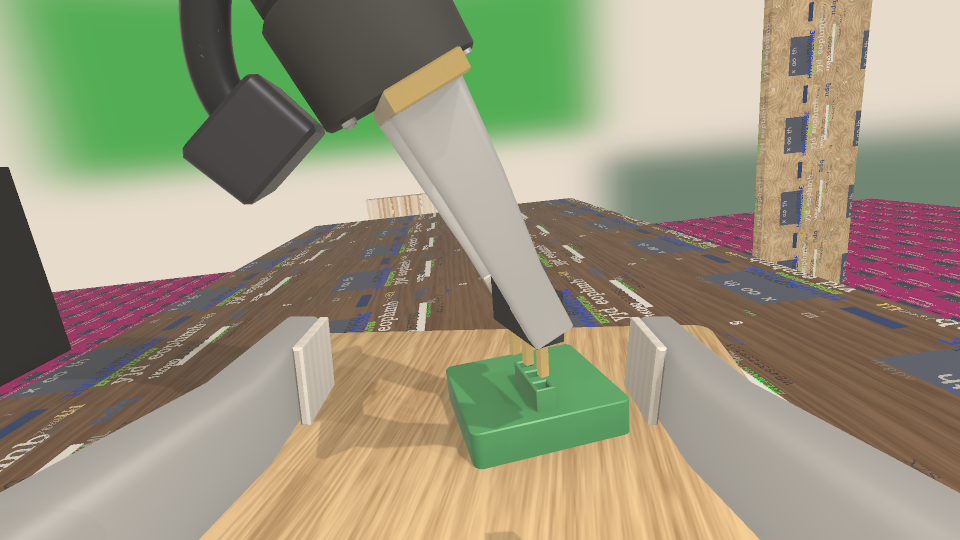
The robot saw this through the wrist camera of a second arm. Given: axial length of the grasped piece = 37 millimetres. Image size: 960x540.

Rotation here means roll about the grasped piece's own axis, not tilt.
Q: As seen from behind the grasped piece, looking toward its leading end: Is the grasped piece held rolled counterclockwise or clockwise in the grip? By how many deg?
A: 11 degrees counterclockwise
